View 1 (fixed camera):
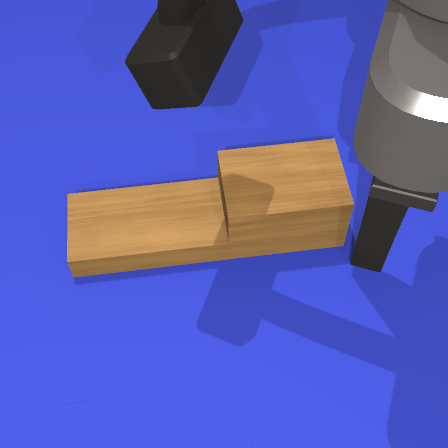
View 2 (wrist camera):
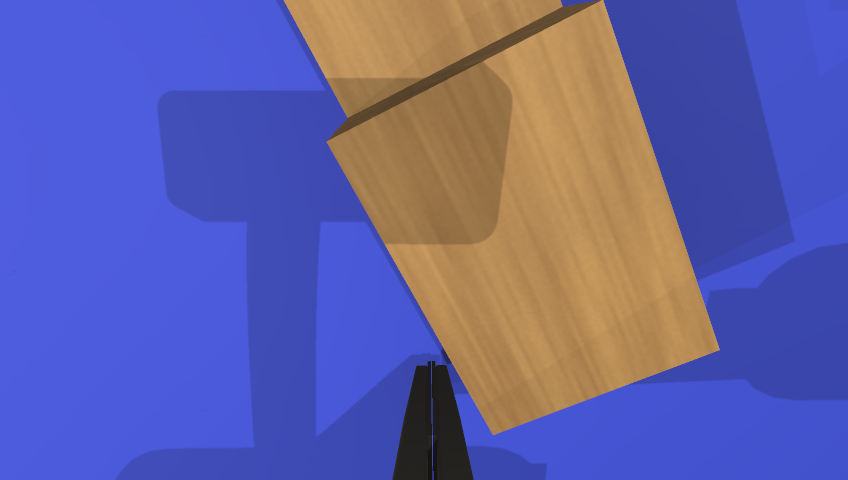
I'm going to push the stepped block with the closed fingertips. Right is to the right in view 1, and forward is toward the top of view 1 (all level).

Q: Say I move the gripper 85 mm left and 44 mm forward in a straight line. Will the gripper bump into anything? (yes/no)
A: yes
